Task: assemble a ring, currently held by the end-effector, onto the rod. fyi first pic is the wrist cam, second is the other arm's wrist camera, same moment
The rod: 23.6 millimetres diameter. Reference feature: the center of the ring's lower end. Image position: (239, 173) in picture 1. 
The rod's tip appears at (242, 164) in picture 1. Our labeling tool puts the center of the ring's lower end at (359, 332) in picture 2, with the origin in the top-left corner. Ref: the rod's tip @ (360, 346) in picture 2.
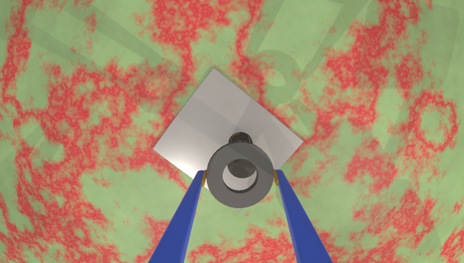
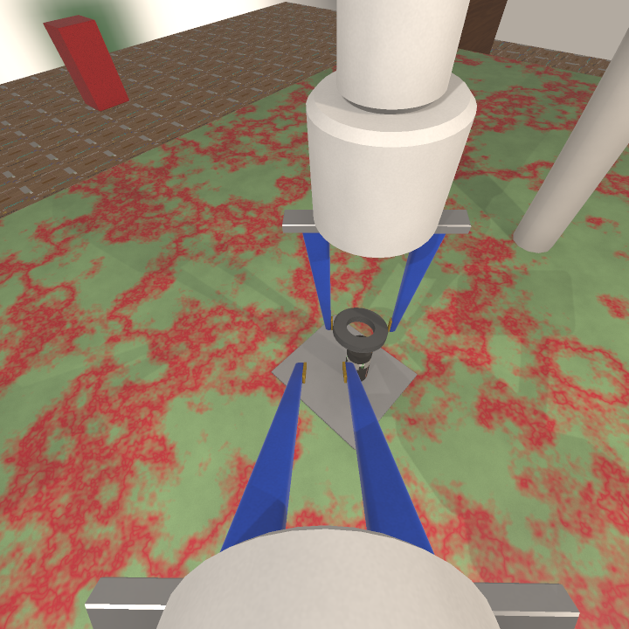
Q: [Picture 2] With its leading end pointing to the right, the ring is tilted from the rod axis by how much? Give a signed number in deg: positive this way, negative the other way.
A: -3
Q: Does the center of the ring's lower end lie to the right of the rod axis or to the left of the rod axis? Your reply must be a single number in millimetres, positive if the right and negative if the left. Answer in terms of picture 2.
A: -3.1
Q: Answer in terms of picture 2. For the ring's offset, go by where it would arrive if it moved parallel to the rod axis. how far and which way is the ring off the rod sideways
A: 3.1 mm left
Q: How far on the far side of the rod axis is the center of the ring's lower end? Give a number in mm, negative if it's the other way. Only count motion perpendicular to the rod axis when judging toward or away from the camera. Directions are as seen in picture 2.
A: 1.0
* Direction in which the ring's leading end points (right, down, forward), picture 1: [-0.08, -0.10, 0.99]
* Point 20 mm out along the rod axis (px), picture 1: (243, 175)
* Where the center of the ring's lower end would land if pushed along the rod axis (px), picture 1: (238, 162)
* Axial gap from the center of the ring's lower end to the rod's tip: 20.8 mm
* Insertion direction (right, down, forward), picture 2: [0.02, 0.59, 0.81]
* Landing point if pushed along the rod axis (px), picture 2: (357, 344)
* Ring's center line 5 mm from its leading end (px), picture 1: (240, 175)
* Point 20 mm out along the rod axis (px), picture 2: (362, 334)
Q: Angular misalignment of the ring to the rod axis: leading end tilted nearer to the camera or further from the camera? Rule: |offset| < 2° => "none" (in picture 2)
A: Nearer
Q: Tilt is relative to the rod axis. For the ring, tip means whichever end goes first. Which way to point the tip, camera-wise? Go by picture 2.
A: Away from the camera.
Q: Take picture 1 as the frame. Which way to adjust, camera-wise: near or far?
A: Far.
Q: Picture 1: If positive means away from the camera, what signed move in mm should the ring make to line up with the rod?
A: +1.7 mm
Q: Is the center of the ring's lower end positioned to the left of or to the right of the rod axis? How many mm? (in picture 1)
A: 2.8 mm left
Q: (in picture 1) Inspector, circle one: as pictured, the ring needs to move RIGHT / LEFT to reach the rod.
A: Right
